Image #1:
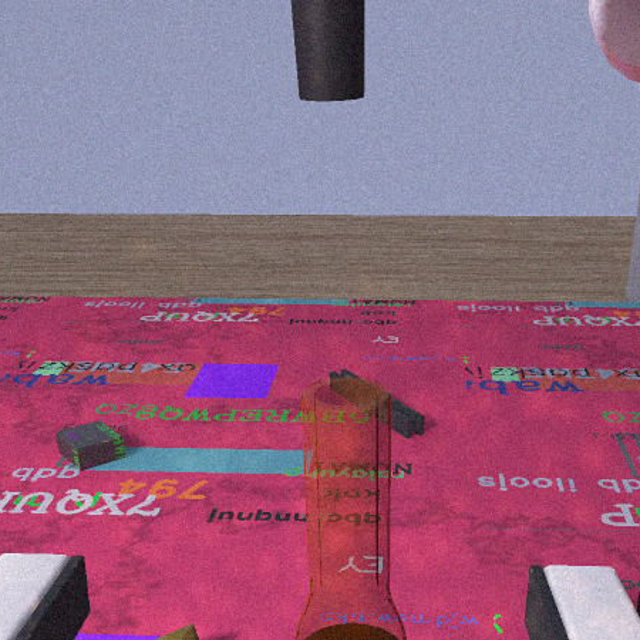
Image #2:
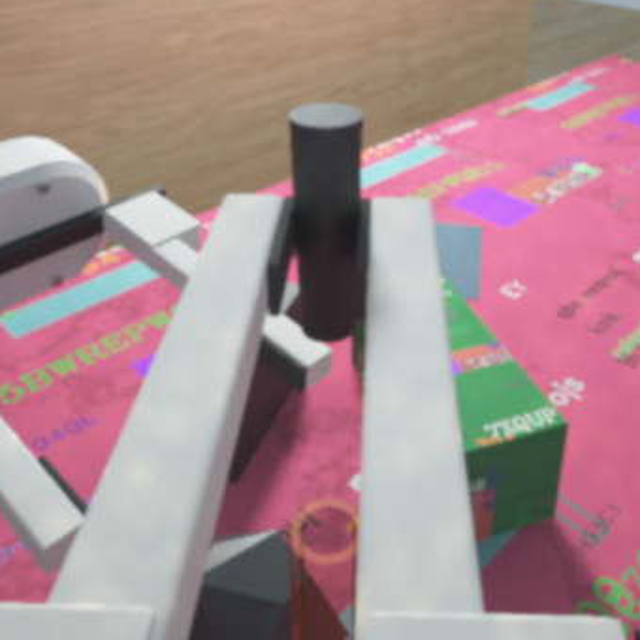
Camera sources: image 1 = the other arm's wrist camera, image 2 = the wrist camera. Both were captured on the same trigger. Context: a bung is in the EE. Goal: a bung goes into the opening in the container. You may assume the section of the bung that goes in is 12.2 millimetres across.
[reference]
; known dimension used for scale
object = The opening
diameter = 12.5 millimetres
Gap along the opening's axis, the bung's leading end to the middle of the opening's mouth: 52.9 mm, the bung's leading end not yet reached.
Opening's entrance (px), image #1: [346, 393]
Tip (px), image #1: [331, 97]
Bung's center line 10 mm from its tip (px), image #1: [329, 29]
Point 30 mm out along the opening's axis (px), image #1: [343, 236]
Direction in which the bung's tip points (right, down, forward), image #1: [0.02, 0.87, 0.50]
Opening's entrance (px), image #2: [328, 530]
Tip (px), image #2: [328, 326]
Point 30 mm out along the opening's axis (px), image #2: [327, 424]
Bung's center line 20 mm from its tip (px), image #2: [327, 236]
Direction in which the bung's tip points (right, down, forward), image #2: [-0.01, 0.93, 0.36]
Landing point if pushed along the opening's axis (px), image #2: [329, 522]
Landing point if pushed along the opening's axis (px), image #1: [338, 395]
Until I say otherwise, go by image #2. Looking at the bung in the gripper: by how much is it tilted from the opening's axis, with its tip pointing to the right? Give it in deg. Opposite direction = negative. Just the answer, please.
0.2
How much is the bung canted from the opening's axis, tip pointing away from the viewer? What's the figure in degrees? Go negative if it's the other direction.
-1.7
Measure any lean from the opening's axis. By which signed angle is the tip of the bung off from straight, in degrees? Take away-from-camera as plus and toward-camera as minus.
-1.7°
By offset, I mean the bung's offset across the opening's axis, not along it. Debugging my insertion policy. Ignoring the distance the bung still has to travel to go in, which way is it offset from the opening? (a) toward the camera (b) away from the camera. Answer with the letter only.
b
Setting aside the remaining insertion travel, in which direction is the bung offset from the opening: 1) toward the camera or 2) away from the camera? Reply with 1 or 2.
2
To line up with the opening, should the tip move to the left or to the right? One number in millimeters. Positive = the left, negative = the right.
0.3
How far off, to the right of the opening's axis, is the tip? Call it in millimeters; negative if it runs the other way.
0.3
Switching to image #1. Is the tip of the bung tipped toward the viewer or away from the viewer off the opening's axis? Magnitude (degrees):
1.3° away
